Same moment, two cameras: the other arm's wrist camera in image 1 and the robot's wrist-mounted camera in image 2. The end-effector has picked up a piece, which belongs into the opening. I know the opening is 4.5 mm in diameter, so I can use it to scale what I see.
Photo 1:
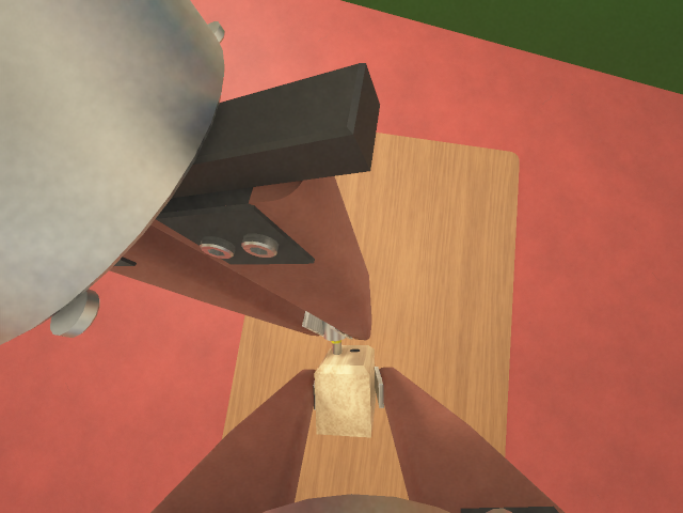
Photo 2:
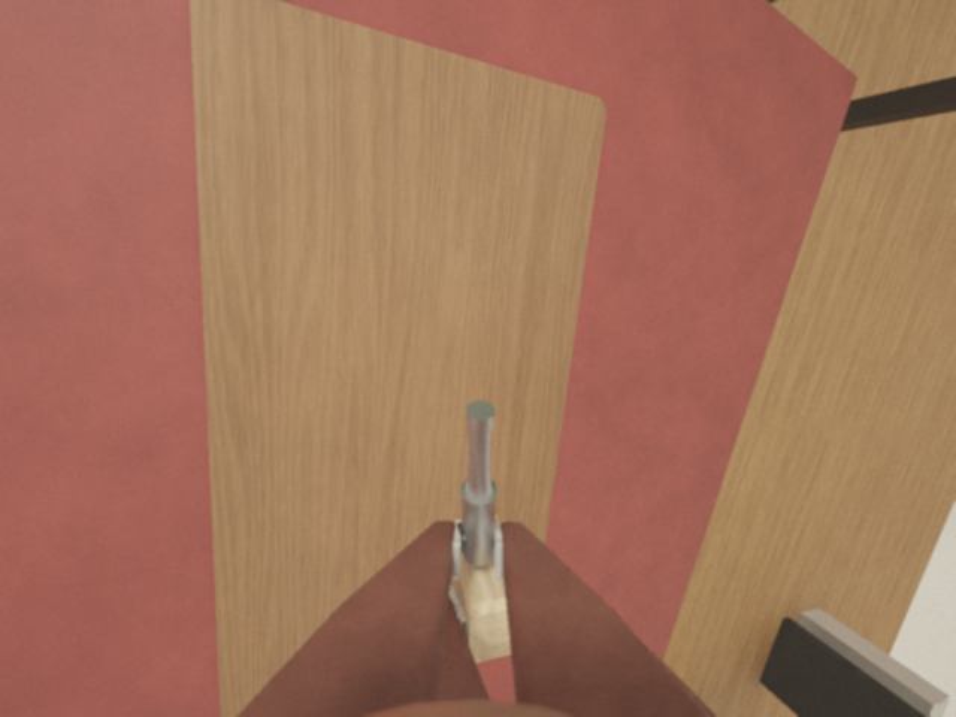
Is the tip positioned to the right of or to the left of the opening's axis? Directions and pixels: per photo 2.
left

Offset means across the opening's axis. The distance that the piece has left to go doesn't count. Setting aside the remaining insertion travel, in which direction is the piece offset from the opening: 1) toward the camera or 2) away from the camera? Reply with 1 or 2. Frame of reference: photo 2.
1

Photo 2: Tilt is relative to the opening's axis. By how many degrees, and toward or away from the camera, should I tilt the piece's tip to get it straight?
8 degrees, toward the camera.
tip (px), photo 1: [337, 352]
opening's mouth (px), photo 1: [355, 350]
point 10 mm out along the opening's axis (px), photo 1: [354, 326]
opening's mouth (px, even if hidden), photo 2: [493, 549]
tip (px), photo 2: [477, 564]
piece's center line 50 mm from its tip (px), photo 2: [479, 452]
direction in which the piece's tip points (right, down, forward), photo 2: [-0.01, 0.82, 0.57]
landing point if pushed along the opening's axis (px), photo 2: [477, 565]
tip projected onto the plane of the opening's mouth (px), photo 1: [337, 353]
